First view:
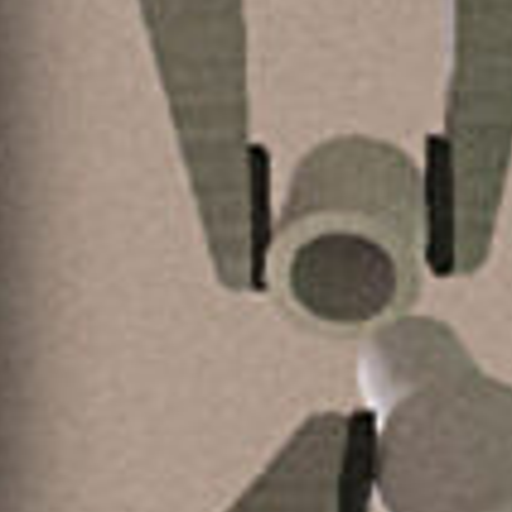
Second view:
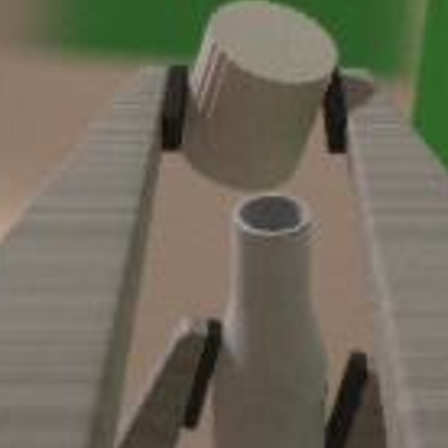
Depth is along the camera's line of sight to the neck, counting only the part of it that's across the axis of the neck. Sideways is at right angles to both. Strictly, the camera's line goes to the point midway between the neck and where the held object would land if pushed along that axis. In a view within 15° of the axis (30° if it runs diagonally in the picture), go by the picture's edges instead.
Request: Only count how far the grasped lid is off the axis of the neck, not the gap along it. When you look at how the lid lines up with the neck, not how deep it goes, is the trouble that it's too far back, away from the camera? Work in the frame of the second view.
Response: No
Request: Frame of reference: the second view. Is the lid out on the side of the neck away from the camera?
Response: No
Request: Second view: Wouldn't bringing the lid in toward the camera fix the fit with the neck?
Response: No
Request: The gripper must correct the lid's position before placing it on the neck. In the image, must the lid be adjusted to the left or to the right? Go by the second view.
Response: To the right
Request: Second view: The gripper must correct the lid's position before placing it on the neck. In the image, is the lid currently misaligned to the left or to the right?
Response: To the left
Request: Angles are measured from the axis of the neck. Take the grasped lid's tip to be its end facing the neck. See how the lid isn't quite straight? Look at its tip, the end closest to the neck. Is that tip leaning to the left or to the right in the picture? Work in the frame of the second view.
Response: Left
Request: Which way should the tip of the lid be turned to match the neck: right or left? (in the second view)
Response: Right
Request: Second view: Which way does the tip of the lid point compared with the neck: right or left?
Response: Left
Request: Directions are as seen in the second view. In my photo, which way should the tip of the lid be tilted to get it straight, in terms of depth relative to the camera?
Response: Toward the camera
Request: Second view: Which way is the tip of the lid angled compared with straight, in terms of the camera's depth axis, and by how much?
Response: Away from the camera, 13°
